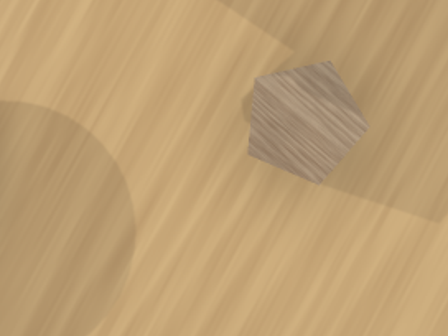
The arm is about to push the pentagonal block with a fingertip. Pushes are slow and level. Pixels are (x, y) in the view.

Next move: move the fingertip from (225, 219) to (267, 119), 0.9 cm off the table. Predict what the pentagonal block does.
It slides, and turns clockwise by about 20° (seen from above).
